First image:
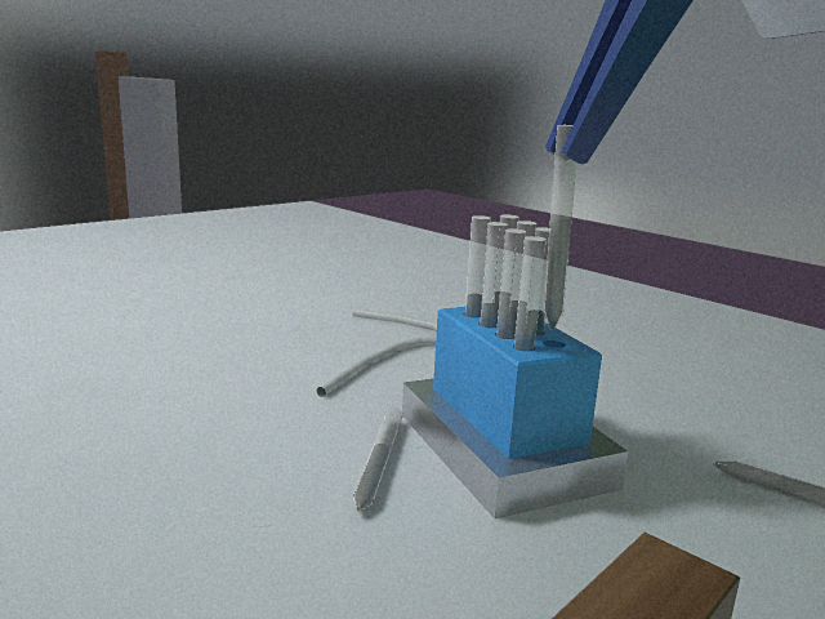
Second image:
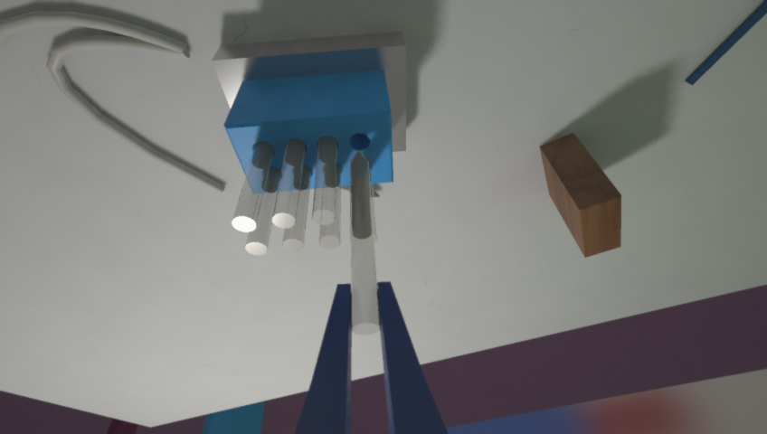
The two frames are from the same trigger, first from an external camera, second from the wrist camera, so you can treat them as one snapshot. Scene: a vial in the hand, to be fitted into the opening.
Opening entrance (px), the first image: x=554, y=343
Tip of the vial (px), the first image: x=552, y=329
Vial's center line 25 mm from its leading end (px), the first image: x=556, y=273
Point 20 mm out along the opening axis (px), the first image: x=559, y=299
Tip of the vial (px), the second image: x=358, y=152
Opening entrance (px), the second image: x=359, y=142
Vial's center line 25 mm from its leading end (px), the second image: x=360, y=190
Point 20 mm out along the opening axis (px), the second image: x=361, y=169
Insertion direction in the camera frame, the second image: [-0.07, -0.73, 0.68]
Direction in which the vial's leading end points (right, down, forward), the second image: [-0.07, -0.75, 0.66]
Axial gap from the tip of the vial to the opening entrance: 6 mm
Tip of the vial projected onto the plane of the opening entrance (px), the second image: x=358, y=144
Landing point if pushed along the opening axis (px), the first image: x=550, y=343
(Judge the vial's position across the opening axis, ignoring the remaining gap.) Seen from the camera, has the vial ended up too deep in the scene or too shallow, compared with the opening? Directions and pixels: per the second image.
Too deep
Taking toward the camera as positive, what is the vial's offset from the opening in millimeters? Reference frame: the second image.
-1 mm
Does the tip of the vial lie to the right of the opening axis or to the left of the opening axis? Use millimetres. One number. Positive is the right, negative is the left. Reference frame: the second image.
-1
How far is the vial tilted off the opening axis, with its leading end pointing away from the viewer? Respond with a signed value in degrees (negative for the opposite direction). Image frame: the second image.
-2
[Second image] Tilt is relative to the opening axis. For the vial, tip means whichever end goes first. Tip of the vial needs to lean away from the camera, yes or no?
Yes
